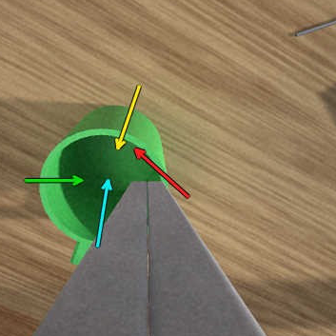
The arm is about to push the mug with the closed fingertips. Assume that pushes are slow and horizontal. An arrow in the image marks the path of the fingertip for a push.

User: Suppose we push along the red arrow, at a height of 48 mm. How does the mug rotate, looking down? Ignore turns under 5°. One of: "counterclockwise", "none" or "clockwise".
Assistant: counterclockwise
